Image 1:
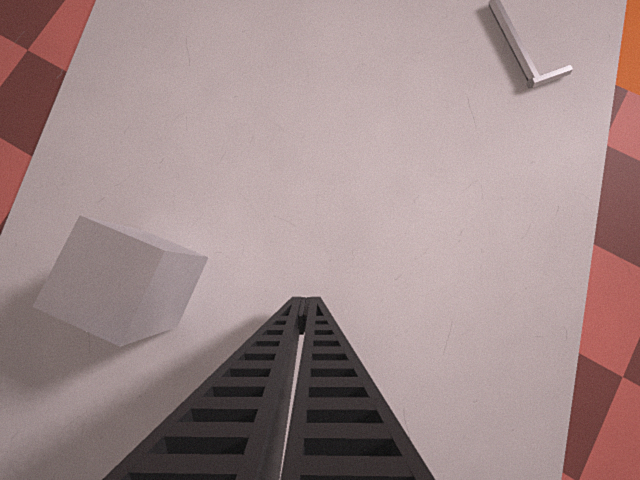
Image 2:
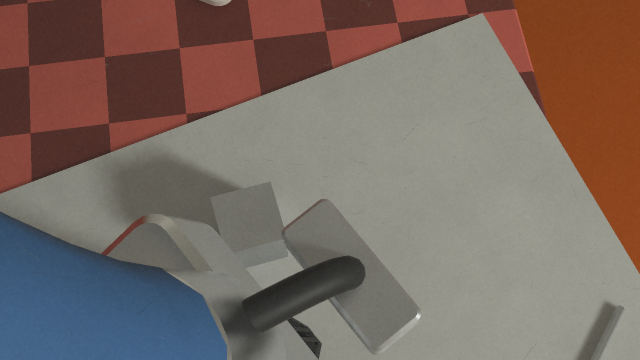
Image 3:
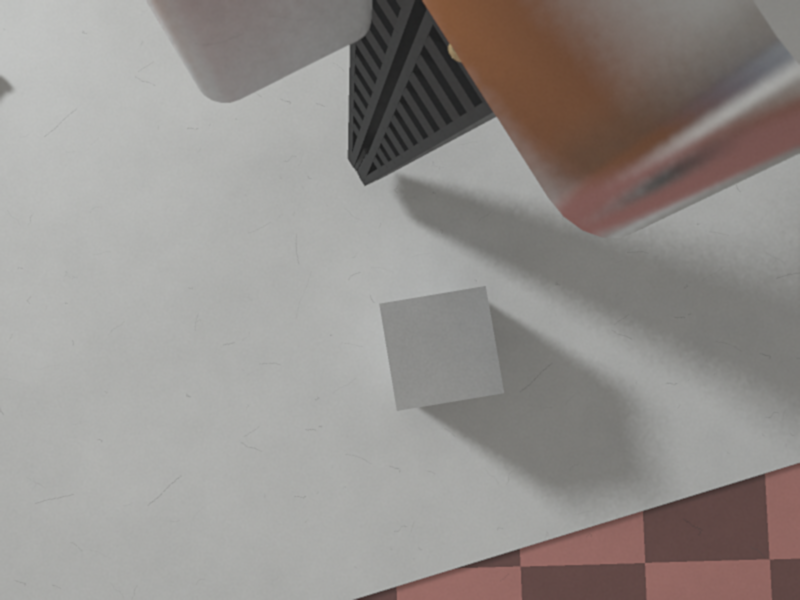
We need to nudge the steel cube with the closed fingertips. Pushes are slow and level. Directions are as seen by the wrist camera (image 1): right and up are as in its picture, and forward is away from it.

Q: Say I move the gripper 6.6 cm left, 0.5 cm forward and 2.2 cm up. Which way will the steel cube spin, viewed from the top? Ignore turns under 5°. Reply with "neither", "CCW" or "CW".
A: CCW

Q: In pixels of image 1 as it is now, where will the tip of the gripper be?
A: (162, 256)

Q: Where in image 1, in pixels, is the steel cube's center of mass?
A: (134, 278)

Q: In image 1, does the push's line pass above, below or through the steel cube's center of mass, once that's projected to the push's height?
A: Above it

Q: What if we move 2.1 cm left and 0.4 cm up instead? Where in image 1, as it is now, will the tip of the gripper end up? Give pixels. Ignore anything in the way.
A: (257, 295)
